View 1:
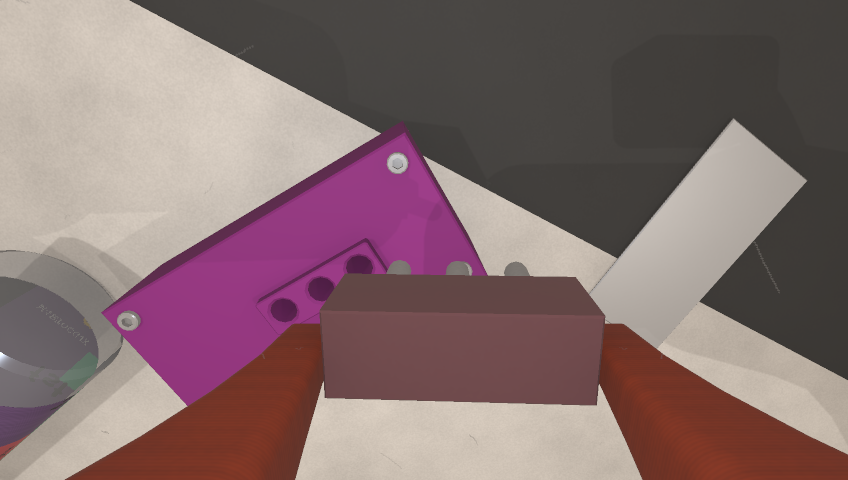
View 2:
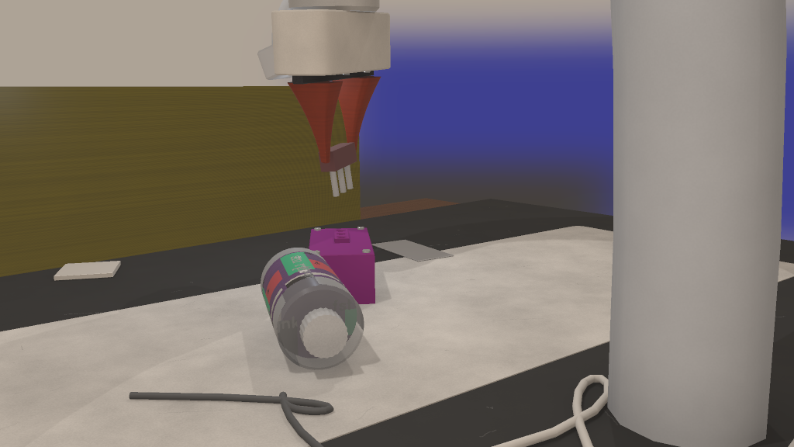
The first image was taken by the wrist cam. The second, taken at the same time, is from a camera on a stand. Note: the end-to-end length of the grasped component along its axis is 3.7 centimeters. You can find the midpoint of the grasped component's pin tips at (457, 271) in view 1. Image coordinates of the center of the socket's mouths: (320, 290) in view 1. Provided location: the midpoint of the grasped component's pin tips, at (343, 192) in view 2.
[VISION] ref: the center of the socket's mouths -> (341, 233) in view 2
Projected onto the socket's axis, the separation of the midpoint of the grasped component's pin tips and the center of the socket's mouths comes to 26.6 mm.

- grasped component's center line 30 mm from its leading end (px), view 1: (458, 336)
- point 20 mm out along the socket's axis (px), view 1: (308, 327)
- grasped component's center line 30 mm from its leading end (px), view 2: (338, 155)
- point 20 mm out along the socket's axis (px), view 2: (340, 207)
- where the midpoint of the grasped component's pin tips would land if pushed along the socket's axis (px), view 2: (344, 224)
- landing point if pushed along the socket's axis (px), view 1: (444, 232)
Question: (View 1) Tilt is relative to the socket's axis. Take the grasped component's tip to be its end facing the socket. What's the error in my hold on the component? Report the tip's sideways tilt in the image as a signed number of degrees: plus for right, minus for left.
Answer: 7.2°
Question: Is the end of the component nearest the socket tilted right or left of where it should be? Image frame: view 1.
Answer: right
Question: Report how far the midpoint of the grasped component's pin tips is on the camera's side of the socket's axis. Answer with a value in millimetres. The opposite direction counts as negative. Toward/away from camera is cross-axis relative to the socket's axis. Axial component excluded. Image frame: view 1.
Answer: 19
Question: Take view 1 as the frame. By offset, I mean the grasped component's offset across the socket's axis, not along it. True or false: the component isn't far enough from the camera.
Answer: True
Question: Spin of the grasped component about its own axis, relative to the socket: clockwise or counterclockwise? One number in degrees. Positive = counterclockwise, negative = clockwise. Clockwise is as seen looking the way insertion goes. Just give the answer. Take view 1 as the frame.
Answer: -29.6
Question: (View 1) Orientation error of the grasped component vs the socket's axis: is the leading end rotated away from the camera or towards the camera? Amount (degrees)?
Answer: away, 3.6°
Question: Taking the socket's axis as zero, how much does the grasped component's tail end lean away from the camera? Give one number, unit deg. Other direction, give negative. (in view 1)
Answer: -3.6
